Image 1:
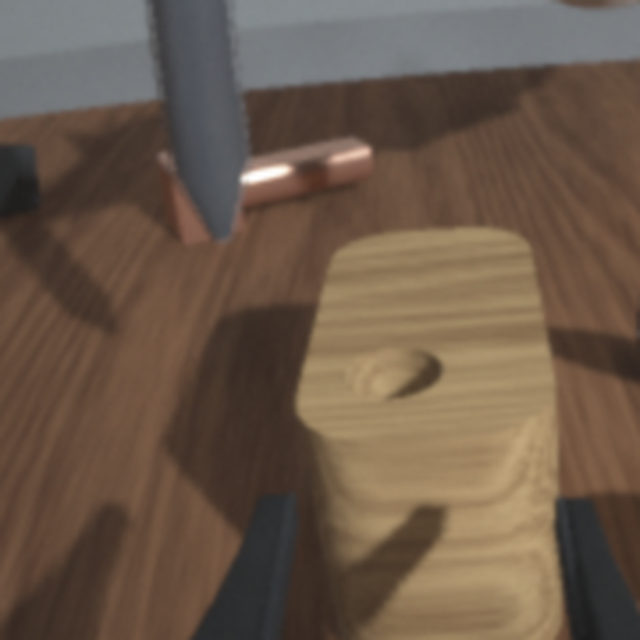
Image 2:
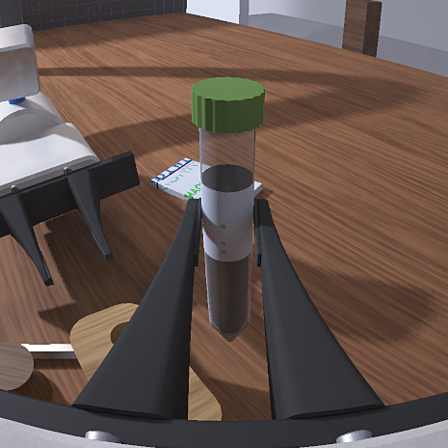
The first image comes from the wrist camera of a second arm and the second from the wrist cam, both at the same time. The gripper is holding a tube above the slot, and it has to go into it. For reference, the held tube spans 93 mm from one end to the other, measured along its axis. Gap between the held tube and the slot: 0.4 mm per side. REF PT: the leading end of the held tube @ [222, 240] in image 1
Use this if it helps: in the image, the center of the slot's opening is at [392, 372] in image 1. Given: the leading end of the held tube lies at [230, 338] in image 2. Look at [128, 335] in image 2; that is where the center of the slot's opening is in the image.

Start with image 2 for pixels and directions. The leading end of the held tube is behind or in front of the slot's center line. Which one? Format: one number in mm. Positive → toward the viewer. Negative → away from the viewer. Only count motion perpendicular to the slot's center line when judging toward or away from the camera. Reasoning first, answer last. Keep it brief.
Image 2: lower end at [230, 338], slot at [128, 335]
Image 1: lower end at [222, 240], slot at [392, 372]
Let g be the gap along the axis, d the offset away from image 2's camera, and s the offset to the right in image 2
s ≈ 37.9 mm
In image 2 it looks -11.2 mm out along the axis: 0.61 g + 0.78 d - 0.15 s = -11.2
In image 1 it looks 24.9 mm out along the axis: 0.87 g - 0.44 d + 0.23 s = 24.9
Solving: g = 10.8 mm, d = -15.5 mm
So: 15.5
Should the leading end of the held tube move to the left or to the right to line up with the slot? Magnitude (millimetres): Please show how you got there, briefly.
Lower end at [230, 338], slot at [128, 335]
Gap along the axis ≈ 10.7 mm
Pushed straight in, it lands at [230, 353]
Its miss has a component of 97.7 px to the right
Scale that way ≈ 2.58 px/mm
Offset = 97.7 / 2.58 = 37.9 mm
So: 37.9 mm left
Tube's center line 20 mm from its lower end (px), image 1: [204, 125]
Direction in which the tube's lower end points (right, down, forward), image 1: [0.04, 0.92, 0.40]
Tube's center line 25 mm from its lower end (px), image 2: [228, 294]
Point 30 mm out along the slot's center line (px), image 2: [113, 285]
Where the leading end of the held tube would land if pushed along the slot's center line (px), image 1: [232, 297]
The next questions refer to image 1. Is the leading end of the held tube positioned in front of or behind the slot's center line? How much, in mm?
33.7 mm behind
